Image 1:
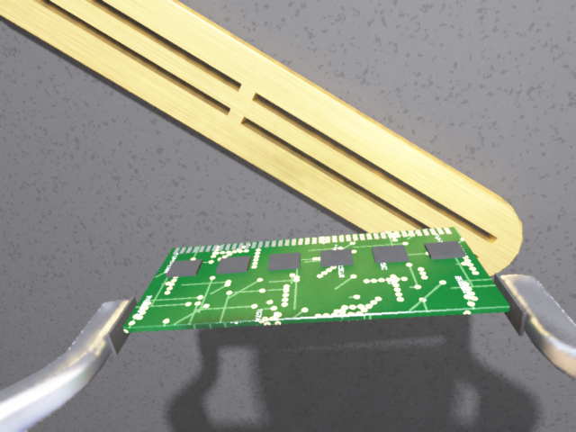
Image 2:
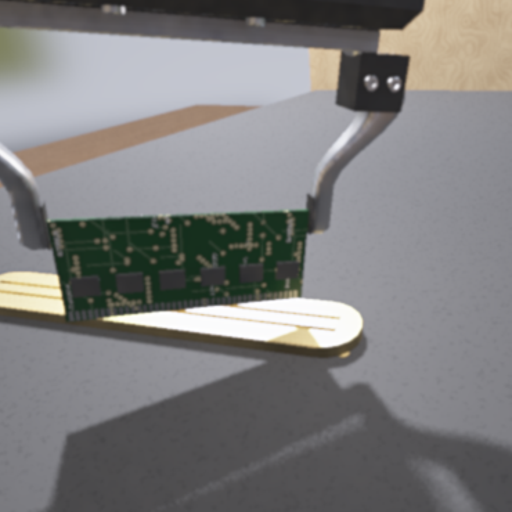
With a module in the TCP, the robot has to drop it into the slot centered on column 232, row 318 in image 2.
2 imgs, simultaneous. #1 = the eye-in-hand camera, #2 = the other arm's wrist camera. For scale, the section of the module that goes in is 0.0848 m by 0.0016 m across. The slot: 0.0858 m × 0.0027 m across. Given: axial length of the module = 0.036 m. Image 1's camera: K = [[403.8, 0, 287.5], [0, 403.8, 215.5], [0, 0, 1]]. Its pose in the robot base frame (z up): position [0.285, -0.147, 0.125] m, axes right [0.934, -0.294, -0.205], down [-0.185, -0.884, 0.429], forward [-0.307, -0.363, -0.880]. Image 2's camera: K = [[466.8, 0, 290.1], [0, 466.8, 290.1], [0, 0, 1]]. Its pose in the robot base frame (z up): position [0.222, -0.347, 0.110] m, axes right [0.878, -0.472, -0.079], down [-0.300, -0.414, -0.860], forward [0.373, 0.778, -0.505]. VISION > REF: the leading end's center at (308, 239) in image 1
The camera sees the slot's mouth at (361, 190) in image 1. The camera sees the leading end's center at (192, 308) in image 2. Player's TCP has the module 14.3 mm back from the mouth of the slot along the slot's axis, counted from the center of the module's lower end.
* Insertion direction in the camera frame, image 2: [0.08, 0.86, 0.50]
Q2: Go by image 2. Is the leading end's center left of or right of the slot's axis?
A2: Left
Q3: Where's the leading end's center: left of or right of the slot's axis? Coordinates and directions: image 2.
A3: Left
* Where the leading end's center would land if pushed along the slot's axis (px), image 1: (315, 219)
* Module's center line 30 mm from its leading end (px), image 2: (188, 232)
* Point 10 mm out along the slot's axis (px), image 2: (229, 297)
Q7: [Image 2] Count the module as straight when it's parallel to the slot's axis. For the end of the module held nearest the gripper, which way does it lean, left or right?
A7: right
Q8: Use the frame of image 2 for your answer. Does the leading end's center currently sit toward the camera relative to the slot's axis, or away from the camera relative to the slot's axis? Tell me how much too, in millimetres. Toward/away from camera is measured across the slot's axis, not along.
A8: Toward, 10.4 mm
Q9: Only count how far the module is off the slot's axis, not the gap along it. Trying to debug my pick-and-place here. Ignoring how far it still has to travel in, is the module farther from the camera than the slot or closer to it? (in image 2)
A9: Closer
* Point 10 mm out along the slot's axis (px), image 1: (359, 203)
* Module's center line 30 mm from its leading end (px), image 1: (307, 302)
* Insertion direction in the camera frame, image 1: [0.20, -0.43, 0.88]
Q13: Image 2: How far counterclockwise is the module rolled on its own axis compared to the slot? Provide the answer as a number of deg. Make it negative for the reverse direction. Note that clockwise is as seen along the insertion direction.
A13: 35.2
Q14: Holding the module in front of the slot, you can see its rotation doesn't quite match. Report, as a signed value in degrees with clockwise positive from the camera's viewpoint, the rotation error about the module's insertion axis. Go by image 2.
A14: -35.2 degrees
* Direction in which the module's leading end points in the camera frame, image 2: [-0.07, 0.88, 0.48]
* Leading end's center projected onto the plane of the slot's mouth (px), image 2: (199, 340)
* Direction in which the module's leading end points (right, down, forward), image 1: [0.06, -0.43, 0.90]
